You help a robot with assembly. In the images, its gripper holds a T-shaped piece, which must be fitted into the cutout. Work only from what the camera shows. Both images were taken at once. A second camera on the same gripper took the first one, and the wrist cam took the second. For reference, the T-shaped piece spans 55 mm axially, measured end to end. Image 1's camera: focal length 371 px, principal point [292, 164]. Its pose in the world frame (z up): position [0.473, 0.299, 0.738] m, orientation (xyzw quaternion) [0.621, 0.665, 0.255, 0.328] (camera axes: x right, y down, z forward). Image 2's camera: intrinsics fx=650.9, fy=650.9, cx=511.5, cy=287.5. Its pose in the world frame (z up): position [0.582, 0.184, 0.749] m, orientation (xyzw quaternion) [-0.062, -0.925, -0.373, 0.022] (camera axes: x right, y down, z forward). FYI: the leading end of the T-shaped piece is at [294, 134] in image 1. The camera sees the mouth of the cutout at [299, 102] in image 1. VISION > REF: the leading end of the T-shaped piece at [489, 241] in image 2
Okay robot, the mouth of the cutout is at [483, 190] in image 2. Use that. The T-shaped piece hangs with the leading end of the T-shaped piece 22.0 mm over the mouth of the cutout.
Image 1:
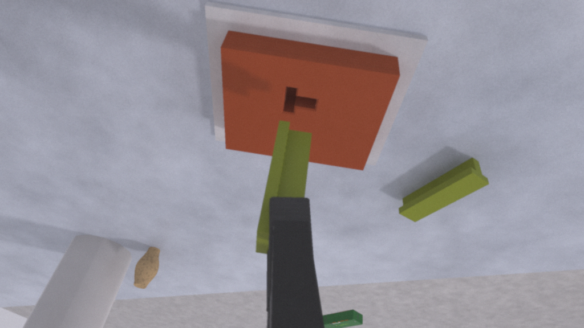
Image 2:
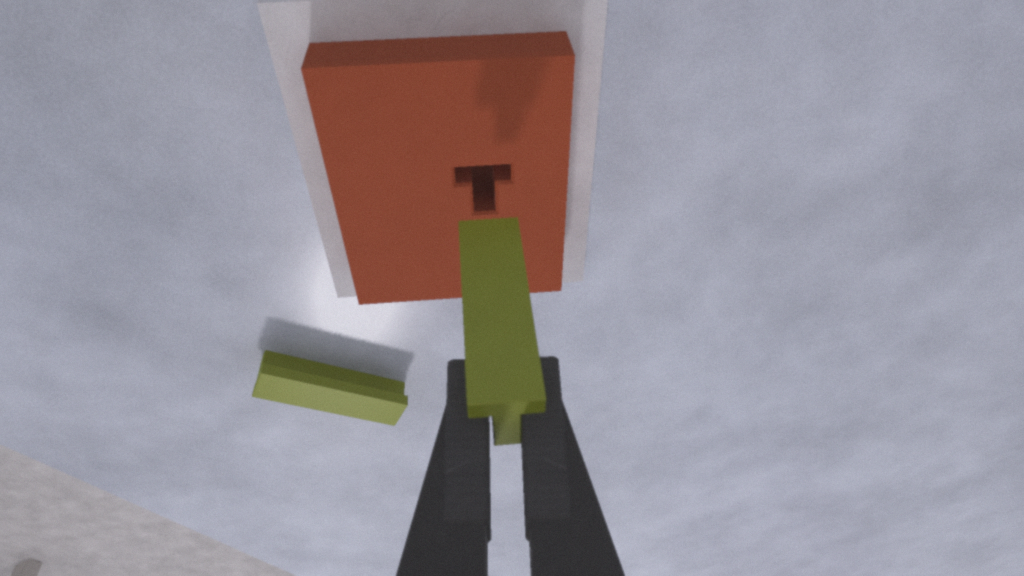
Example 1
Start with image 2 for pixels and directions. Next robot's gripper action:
It's lined up and straight, so slide it straight in.
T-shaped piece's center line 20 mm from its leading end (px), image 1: [289, 168]
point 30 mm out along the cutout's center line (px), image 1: [292, 147]
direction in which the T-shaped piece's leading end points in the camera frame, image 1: [0.12, -0.75, 0.66]
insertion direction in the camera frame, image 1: [0.12, -0.75, 0.65]
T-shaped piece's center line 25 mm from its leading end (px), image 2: [496, 312]
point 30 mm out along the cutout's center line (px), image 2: [490, 262]
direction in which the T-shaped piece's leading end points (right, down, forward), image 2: [-0.09, -0.69, 0.72]
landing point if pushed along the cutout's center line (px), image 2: [484, 190]
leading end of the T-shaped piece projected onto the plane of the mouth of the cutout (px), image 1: [300, 102]
